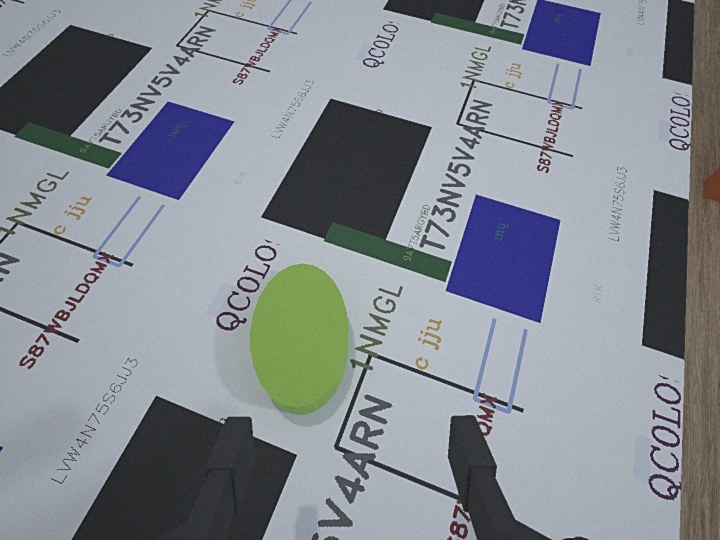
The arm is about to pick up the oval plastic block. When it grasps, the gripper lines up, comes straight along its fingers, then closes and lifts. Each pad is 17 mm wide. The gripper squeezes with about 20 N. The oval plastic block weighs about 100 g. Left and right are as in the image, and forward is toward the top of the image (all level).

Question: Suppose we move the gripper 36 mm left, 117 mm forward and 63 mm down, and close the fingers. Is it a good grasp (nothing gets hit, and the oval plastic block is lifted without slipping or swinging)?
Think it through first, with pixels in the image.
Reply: Open fingertips: (237, 253) and (355, 253)
Their height above the table: 40 mm
Way in: clear.
Between the pads: nothing. They close 10 mm to the side of it.
Answer: No.

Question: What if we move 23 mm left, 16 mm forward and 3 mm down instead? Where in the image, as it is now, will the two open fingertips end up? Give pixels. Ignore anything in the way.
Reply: (201, 396) and (386, 395)

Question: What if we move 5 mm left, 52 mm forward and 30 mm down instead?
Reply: (266, 333) and (416, 333)
